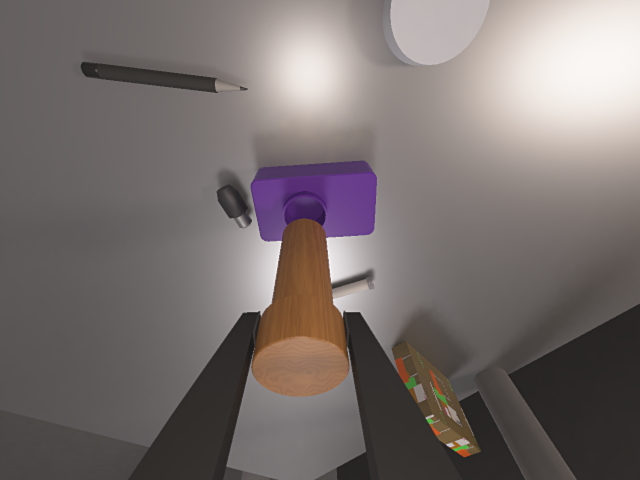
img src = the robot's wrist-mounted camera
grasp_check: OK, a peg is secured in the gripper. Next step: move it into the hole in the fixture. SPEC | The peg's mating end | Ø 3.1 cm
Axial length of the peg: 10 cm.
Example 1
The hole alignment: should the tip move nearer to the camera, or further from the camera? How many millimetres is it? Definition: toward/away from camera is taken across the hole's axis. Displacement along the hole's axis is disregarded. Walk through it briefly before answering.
Tip at (304, 238), hole at (305, 216)
Gap along the axis ≈ 20.4 mm
Pushed straight in, it lands at (304, 224)
Its miss has a component of 8.0 px further from the camera
Scale that way ≈ 1.17 px/mm
Offset = 8.0 / 1.17 = 6.8 mm
Final answer: Nearer, 6.8 mm
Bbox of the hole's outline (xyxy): [284, 197, 325, 234]
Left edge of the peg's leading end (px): (282, 237)
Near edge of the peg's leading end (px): (304, 218)
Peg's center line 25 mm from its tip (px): (303, 258)
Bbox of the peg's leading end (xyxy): [282, 218, 326, 256]
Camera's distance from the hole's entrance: 20.7 cm
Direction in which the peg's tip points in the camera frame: [-0.03, -0.52, 0.85]
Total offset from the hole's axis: 6.9 mm
